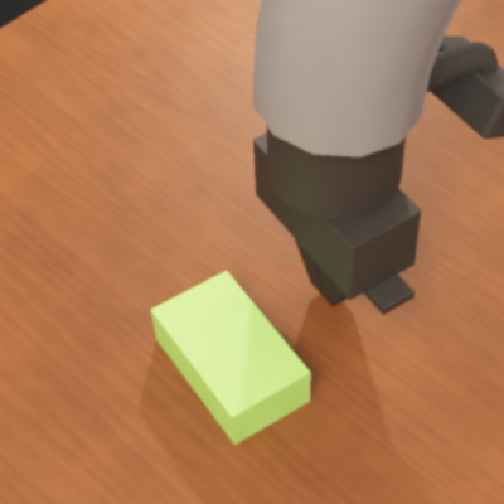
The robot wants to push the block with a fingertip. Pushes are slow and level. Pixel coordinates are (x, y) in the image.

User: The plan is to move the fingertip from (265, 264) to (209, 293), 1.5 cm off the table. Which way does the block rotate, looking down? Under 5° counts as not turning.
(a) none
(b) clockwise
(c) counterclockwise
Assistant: c
